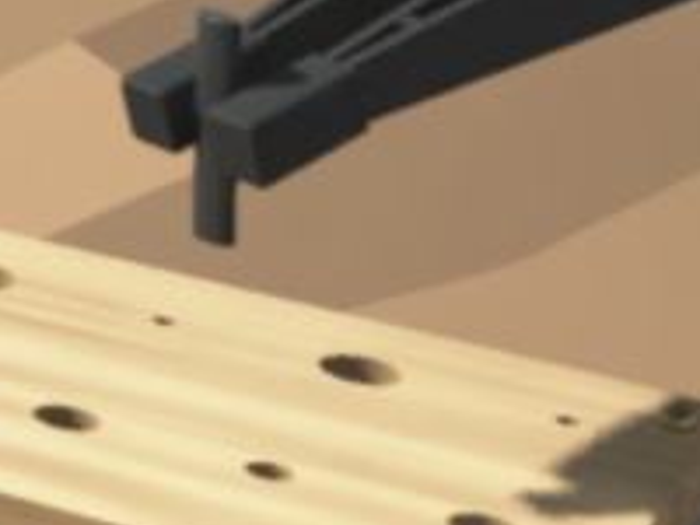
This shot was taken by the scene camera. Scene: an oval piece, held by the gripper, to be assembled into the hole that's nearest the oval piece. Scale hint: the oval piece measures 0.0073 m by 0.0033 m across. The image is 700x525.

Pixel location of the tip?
(213, 239)
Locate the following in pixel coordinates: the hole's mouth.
(270, 471)
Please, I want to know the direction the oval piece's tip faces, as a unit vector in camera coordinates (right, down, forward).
[-0.09, 0.91, 0.40]
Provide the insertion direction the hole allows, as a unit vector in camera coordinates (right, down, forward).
[0.02, 0.78, 0.63]
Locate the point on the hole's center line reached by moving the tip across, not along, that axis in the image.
(236, 243)
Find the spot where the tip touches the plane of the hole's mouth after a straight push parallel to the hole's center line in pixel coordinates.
(248, 466)
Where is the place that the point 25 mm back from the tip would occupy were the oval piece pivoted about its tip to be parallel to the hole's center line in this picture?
(186, 58)
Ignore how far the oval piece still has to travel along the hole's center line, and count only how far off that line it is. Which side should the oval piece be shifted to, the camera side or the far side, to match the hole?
The camera side, 1.6 mm.
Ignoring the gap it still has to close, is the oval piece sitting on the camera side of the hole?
No
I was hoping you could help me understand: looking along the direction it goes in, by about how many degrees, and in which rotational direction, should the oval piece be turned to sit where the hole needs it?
19° counterclockwise
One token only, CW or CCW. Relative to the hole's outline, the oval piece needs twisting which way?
CCW
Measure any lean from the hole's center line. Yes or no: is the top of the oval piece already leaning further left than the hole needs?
no
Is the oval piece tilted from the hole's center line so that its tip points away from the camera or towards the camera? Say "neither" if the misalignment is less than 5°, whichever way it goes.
Towards
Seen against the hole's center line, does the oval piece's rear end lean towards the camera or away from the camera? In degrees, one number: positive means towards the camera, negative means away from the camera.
-14
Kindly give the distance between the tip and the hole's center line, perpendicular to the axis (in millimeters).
3.1 mm
